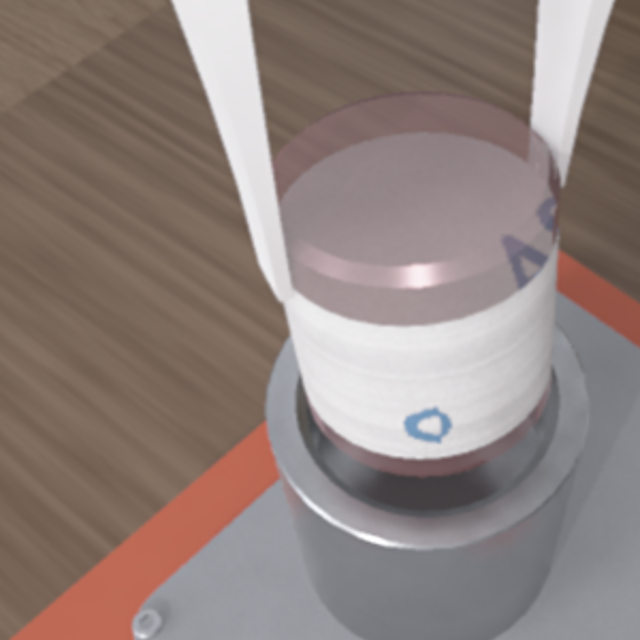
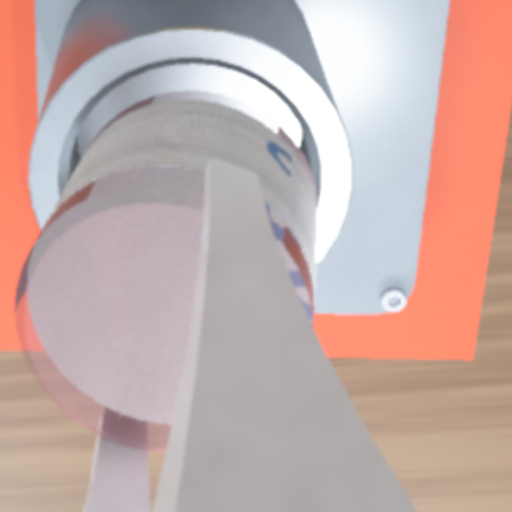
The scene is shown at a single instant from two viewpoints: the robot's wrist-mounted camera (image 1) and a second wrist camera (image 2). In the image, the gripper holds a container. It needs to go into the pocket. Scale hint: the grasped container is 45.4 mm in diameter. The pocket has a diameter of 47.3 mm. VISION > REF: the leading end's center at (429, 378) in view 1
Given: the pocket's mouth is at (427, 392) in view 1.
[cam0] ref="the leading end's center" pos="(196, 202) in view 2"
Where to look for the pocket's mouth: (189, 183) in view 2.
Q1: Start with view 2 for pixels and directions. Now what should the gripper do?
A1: Tilt the container's rear end 7 degrees to the right and 3 degrees further from the camera, pivoting on its leading end. Shift the container 1.0 mm to the left and 0.8 mm nearer to the camera. Then guide it straight in.
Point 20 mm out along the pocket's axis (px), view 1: (427, 334)
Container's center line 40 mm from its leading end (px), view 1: (413, 219)
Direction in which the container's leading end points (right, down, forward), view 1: [0.06, 0.70, 0.71]
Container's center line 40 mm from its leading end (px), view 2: (168, 301)
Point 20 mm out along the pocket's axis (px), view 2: (191, 230)
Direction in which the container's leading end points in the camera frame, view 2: [0.14, -0.36, 0.92]
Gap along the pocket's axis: 7.2 mm
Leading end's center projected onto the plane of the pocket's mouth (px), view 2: (195, 186)
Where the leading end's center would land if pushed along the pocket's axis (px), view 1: (429, 398)
